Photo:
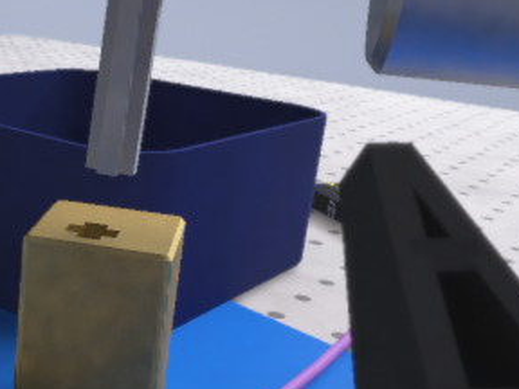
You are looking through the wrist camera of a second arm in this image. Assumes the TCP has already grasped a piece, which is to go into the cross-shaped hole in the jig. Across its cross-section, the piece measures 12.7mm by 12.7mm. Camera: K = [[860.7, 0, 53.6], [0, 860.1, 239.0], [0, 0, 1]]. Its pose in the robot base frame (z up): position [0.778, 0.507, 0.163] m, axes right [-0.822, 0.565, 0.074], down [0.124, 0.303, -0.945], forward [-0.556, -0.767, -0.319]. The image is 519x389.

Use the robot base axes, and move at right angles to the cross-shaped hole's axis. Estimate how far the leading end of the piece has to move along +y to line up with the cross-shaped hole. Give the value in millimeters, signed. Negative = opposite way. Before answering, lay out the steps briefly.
Move right ≈ -3.4 mm, along [-0.78, 0.63, 0.00]
Move farther from the camera ≈ 0.4 mm, along [-0.63, -0.78, 0.00]
y: -3.4 × 0.63 + 0.4 × -0.78 = -2.5 mm
Answer: -2.5
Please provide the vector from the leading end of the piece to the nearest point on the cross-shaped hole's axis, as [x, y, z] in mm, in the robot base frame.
[2.4, -2.4, 0.0]
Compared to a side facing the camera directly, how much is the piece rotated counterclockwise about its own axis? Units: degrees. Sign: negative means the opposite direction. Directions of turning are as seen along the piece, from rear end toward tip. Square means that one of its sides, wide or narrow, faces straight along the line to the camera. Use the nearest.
-10
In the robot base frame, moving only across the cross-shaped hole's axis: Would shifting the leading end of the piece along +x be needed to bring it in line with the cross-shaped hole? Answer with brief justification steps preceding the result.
Move right ≈ -3.4 mm, along [-0.78, 0.63, 0.00]
Move farther from the camera ≈ 0.4 mm, along [-0.63, -0.78, 0.00]
x: -3.4 × -0.78 + 0.4 × -0.63 = 2.4 mm
Answer: yes
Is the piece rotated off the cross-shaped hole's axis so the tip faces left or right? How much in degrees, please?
left, 2 degrees
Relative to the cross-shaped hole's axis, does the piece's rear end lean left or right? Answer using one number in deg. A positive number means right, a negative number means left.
2
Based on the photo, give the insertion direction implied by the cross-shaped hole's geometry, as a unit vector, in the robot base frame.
[0.00, 0.00, -1.00]
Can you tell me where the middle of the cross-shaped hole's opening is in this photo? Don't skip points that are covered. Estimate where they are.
(92, 230)
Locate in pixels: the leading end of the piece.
(111, 169)
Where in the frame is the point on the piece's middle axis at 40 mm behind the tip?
(133, 13)
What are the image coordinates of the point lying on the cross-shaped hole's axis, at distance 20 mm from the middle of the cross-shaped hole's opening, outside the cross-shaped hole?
(99, 158)
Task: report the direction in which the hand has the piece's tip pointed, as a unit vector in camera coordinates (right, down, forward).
[-0.12, 0.94, 0.33]
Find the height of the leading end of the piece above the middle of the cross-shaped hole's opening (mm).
17.5 mm
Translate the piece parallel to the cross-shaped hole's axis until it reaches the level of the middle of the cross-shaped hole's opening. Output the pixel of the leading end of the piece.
(104, 232)
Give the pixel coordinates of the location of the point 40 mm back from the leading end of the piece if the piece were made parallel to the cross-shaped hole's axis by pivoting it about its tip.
(126, 12)
